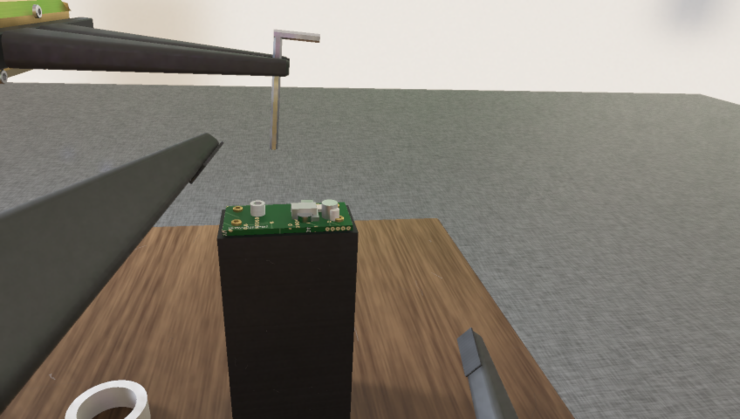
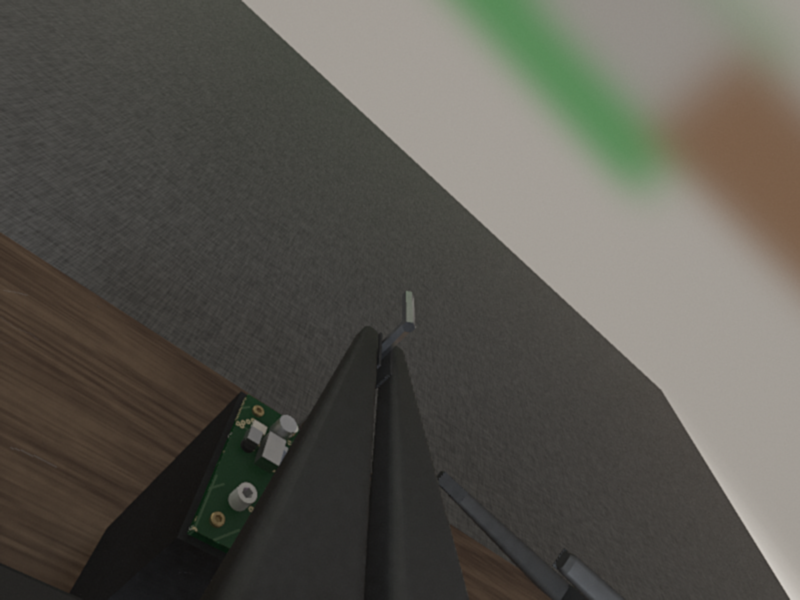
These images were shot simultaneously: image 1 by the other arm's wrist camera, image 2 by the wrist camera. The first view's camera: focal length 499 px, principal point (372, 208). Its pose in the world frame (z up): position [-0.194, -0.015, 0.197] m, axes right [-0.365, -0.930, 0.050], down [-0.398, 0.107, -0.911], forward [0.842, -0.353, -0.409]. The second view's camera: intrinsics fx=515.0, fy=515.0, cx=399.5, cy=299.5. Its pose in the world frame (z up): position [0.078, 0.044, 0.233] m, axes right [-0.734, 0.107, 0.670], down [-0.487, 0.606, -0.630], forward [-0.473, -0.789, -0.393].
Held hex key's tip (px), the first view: (273, 149)
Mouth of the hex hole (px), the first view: (257, 203)
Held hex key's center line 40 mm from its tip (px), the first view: (277, 51)
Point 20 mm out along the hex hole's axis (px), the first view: (255, 160)
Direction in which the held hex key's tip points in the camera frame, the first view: [-0.11, 0.92, 0.38]
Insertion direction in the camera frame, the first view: [-0.05, 0.91, 0.41]
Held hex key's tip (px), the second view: (302, 428)
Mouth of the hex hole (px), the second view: (247, 492)
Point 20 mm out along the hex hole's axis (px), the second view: (287, 458)
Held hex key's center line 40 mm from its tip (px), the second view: (392, 339)
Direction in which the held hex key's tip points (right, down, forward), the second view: [-0.66, 0.67, 0.34]
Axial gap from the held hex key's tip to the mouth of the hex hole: 2.48 cm
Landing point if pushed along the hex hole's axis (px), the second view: (254, 471)
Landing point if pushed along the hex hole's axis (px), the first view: (275, 202)

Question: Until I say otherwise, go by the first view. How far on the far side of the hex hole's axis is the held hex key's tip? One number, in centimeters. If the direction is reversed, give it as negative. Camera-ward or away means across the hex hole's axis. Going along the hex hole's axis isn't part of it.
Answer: +0.01

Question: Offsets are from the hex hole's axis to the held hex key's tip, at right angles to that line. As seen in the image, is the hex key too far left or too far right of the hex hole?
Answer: Too far right

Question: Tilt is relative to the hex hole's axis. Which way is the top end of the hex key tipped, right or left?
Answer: It's tipped right.

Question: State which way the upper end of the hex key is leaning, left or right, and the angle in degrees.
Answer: Right, 3.8 degrees
